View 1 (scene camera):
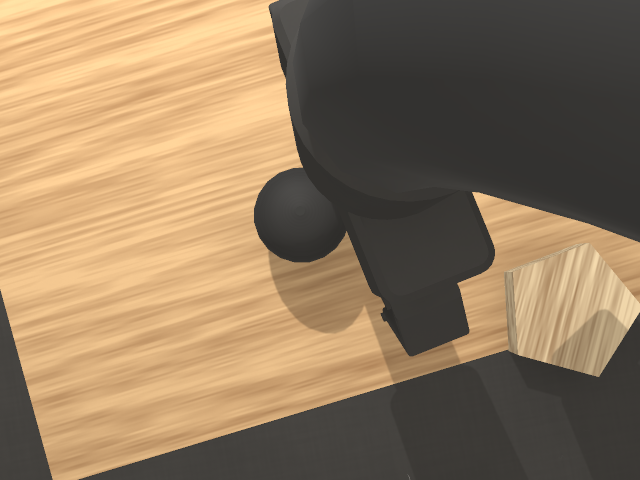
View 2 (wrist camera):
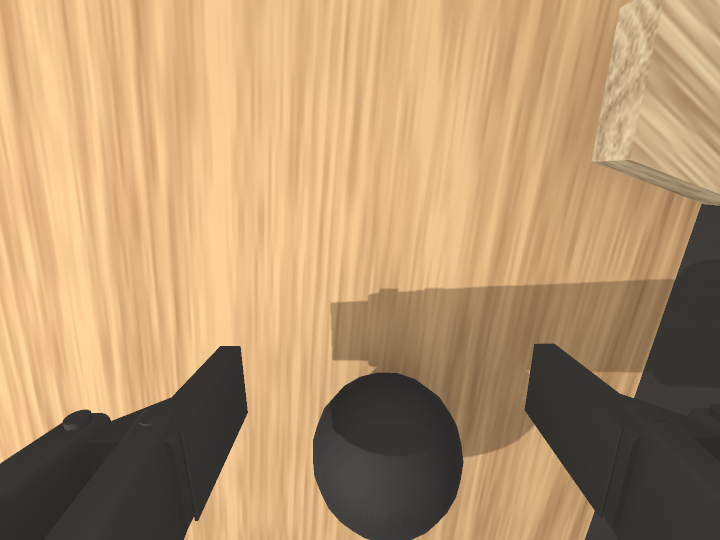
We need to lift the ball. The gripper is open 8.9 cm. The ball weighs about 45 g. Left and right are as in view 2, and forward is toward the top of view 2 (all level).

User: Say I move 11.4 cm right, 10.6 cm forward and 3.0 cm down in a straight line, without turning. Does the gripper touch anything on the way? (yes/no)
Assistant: yes
